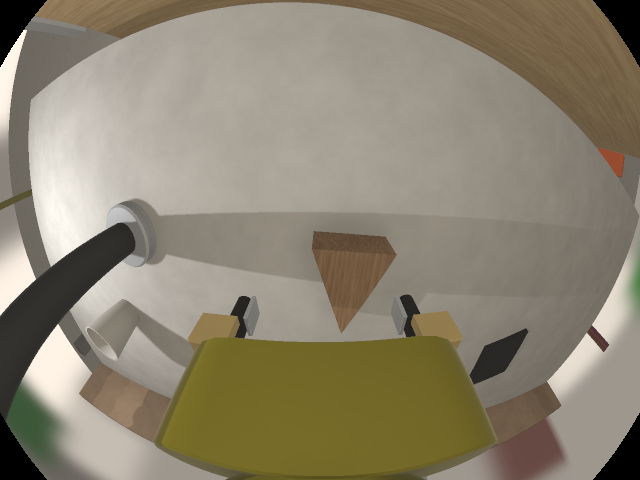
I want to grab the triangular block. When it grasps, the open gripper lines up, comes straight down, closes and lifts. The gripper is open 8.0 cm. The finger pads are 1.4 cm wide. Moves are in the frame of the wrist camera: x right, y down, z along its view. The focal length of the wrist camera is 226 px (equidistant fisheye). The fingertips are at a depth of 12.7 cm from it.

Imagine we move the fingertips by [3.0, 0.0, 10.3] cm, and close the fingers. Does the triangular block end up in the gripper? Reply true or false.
true
